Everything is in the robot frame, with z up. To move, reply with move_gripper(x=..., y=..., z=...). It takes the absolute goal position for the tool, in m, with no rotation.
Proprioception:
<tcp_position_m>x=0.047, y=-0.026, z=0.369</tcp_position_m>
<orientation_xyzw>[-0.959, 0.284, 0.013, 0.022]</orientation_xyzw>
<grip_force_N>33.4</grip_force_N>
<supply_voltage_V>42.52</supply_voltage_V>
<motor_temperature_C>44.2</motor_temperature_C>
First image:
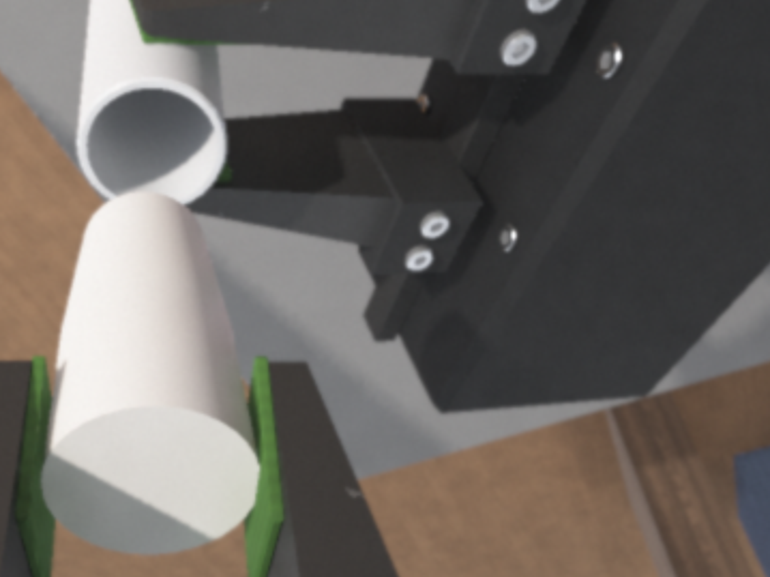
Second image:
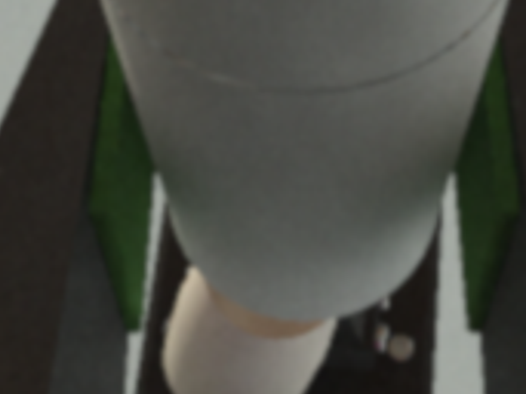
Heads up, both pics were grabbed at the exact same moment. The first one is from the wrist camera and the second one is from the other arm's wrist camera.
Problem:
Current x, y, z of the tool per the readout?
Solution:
x=0.047, y=-0.026, z=0.369
